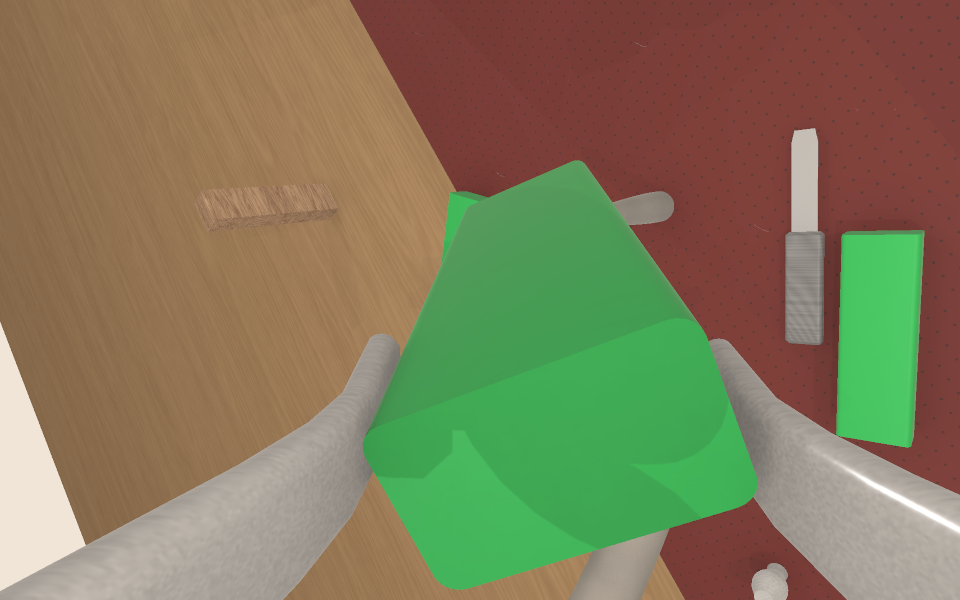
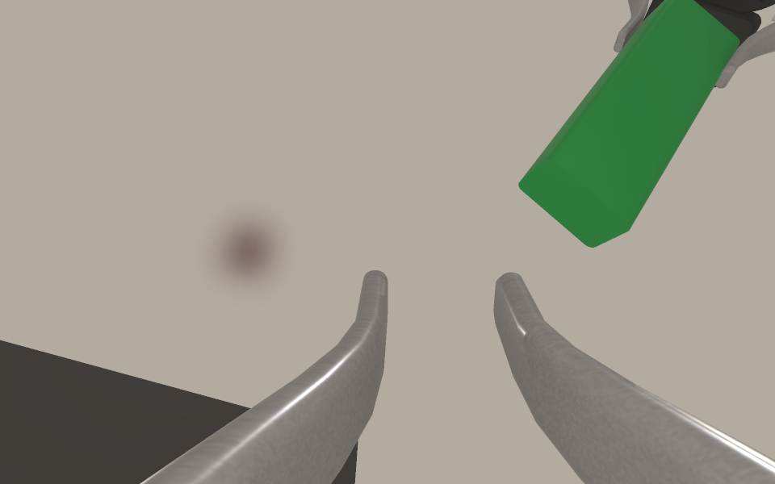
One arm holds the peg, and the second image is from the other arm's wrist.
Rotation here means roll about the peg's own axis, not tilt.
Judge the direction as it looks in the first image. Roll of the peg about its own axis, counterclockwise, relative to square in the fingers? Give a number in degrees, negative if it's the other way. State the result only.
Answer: +24
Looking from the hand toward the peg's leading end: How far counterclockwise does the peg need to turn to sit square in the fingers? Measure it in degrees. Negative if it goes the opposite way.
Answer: -24
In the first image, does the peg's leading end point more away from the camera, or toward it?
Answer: Away
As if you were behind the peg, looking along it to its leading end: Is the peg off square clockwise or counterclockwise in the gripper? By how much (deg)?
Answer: Counterclockwise, 24 degrees
